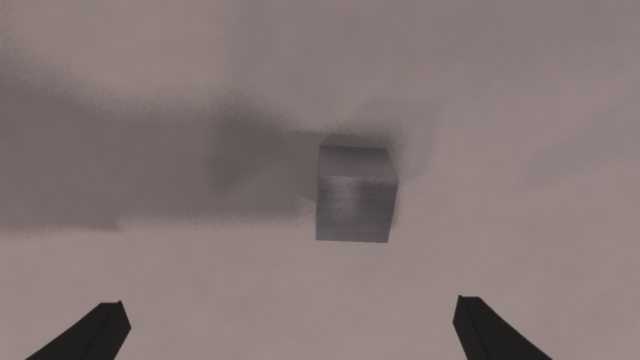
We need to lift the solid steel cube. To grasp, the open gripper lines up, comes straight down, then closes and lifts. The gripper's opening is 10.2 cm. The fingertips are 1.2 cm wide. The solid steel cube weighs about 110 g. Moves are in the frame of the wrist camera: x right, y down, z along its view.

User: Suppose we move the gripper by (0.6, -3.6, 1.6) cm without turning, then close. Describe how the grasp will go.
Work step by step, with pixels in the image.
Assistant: Open fingertips: (167, 197) and (454, 192)
Their height above the table: 1.0 cm
Way in: clear.
The fingers overlap it by 1.4 cm from their tips.
Width at the pads: 2.3 cm
Once gripped, the pads press on it head-on.
Weight: about 110 g
Center of mass: (352, 192), 0.2 cm horizontally from the middle of where it's gripped
The pads can hold that.
Answer: It's held firmly, and lifts cleanly.

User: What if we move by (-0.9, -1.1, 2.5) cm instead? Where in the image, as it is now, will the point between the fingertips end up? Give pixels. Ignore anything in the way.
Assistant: (273, 257)

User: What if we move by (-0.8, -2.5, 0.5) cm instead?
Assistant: (268, 229)

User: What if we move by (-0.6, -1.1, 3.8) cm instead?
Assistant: (283, 252)

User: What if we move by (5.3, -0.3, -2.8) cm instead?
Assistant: (511, 342)

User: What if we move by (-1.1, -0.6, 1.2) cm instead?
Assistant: (263, 282)
